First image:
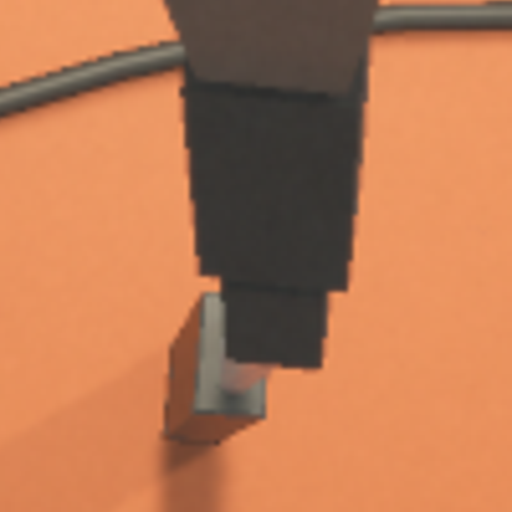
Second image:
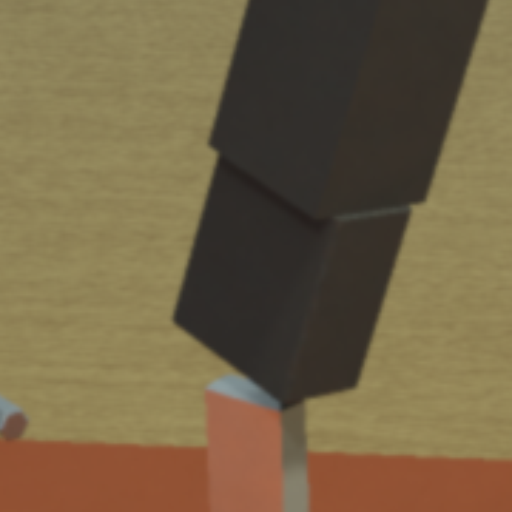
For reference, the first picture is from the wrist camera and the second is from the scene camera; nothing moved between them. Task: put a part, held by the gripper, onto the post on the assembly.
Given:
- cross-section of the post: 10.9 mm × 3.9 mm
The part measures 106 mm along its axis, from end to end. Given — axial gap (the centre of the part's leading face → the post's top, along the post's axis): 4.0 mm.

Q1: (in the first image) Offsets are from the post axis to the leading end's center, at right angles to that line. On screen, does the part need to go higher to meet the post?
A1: No
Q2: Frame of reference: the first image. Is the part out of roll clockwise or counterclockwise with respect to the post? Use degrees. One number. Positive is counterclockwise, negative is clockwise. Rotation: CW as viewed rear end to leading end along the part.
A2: -4
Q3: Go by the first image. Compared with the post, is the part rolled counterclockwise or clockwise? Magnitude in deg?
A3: clockwise, 4°
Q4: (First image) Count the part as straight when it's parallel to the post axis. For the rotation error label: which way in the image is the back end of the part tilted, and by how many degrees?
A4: Left, 6°
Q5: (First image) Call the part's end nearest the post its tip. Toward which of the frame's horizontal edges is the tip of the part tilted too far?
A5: Toward the bottom edge
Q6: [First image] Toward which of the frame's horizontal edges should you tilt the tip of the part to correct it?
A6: Toward the top edge
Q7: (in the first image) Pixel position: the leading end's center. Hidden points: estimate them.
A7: (283, 291)
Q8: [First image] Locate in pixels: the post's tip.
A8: (278, 308)
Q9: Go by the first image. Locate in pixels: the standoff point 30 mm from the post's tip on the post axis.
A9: (309, 277)
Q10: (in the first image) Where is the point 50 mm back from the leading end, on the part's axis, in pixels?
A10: (282, 86)
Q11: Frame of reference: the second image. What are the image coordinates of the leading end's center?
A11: (263, 355)
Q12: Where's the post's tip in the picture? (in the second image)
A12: (254, 386)
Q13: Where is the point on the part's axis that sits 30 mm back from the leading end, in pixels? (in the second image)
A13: (339, 100)
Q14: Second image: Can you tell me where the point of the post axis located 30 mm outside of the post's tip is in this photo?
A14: (244, 116)
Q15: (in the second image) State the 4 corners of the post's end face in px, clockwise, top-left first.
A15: (216, 380), (230, 374), (293, 393), (279, 399)
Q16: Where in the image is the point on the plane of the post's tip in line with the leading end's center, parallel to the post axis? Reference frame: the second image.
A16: (264, 389)
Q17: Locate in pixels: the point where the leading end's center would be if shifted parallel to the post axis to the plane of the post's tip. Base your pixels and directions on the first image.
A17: (279, 295)
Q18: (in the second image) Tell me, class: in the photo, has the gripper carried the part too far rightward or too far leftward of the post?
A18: It has carried it too far rightward.
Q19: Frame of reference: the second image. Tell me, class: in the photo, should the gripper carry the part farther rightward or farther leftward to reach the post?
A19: It should carry it farther leftward.
